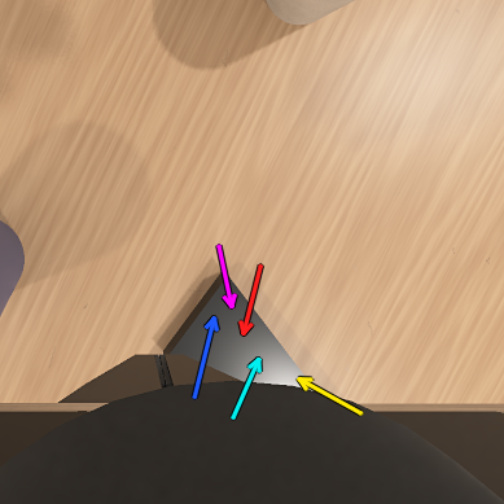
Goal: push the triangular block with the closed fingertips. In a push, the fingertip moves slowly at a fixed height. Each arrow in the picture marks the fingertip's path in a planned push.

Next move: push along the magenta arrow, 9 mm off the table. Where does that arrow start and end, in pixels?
From (219, 246) to (231, 306)

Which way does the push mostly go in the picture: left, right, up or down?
down

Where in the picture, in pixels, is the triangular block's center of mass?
(240, 347)

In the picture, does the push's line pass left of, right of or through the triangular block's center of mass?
Through it

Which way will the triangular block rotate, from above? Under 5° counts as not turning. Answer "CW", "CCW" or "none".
none
